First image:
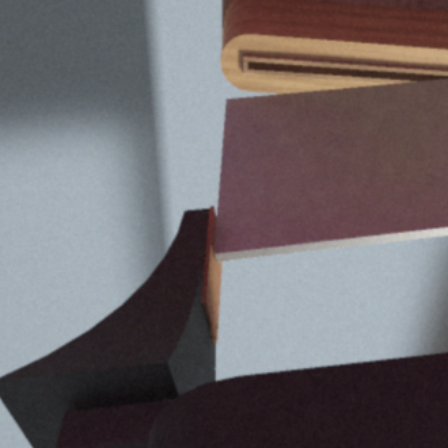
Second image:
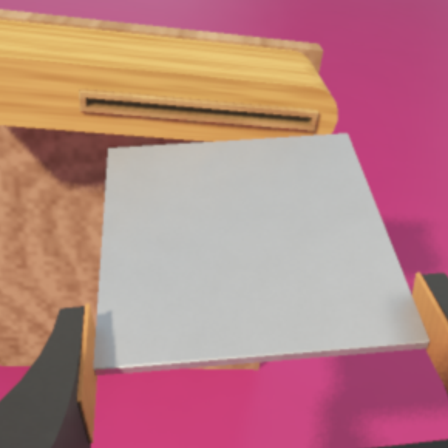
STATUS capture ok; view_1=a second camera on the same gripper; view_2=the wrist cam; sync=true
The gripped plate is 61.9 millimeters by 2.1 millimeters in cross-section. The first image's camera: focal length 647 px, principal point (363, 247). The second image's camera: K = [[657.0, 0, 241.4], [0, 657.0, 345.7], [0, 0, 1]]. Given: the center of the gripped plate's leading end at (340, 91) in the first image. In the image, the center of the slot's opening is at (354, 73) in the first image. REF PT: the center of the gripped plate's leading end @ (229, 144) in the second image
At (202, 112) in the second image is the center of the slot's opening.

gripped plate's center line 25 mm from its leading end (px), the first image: (352, 128)
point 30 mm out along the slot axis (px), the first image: (367, 124)
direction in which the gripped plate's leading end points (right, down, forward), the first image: [-0.15, -0.56, 0.82]
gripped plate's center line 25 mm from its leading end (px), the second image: (238, 200)
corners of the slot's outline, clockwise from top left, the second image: (86, 97), (311, 117), (310, 126), (86, 107)
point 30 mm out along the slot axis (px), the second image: (211, 160)
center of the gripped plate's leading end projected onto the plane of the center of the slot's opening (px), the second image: (222, 119)
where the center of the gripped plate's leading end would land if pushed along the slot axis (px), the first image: (335, 66)

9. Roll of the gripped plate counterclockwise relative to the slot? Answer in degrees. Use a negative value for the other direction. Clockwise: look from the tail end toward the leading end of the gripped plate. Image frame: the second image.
9

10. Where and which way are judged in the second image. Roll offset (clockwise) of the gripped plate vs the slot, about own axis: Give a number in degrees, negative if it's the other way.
-9

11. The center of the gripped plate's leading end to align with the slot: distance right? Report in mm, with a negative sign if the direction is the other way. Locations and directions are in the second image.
-5.1

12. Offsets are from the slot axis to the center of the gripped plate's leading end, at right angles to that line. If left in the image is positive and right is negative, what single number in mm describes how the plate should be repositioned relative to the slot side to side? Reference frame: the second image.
+5.1 mm

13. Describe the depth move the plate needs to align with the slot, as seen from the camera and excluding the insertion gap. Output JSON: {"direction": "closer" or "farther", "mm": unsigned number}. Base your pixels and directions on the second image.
{"direction": "closer", "mm": 3.5}

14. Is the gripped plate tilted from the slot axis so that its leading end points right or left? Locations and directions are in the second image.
right

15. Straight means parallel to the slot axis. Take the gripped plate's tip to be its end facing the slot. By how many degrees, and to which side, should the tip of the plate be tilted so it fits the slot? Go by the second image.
3° to the left

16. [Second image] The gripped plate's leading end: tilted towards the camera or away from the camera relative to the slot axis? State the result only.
towards

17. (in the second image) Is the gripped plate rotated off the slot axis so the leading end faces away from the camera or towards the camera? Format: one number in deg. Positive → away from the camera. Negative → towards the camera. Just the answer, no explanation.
-6
